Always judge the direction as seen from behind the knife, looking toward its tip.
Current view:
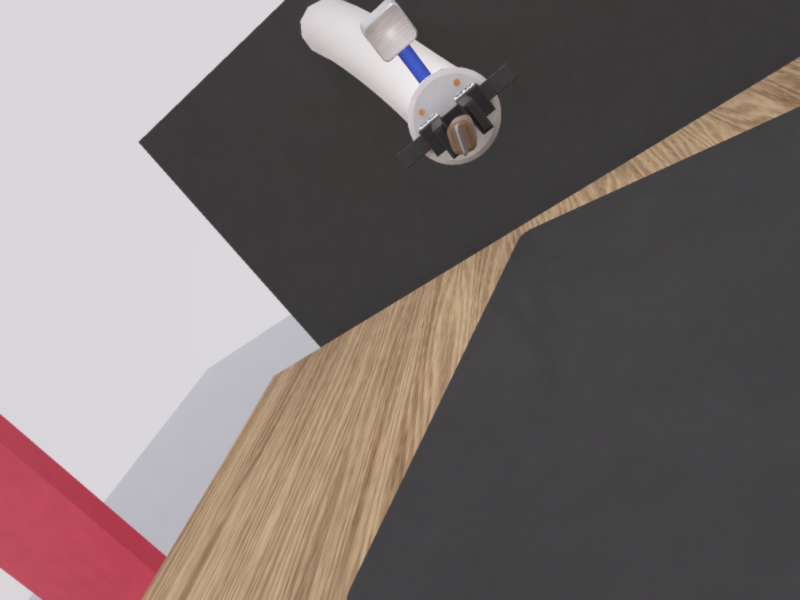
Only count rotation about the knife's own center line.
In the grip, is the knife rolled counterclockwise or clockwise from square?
counterclockwise
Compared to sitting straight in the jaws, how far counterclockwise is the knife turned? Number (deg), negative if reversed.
19
